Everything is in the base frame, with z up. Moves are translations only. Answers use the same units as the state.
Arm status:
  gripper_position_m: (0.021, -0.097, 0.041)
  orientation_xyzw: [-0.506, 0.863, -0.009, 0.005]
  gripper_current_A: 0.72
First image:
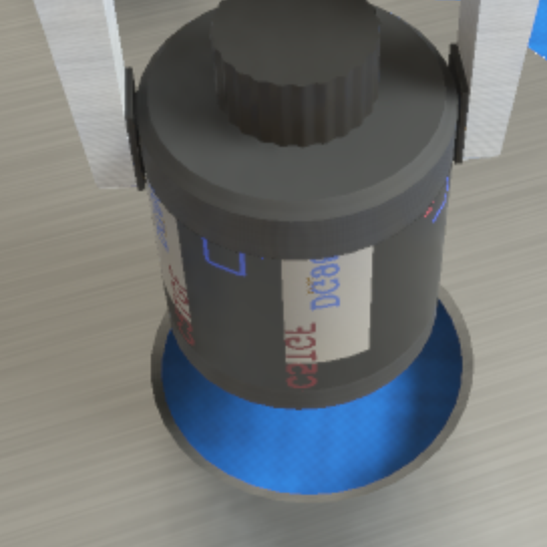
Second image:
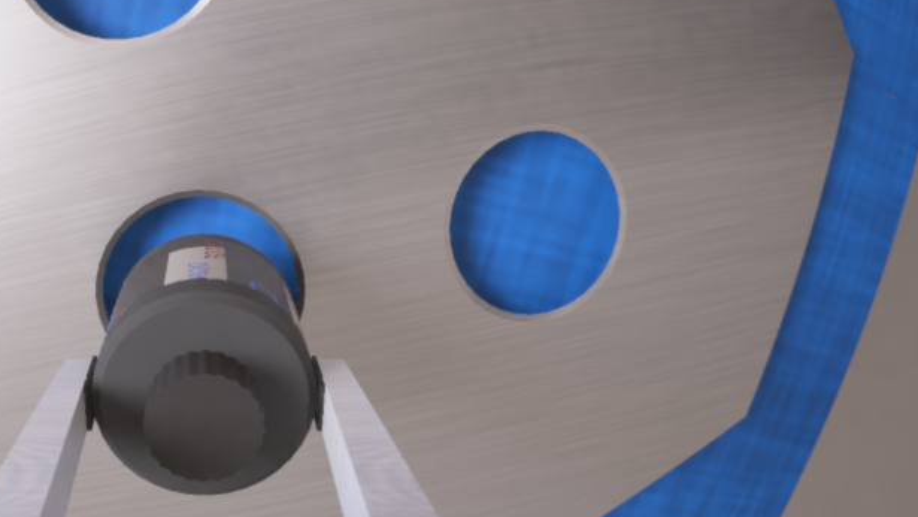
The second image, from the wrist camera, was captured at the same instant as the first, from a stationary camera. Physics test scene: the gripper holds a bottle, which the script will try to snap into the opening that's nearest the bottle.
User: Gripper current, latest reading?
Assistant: 0.72 A

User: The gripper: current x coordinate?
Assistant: 0.021 m

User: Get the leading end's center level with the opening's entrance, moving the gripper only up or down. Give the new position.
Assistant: (0.021, -0.097, 0.026)
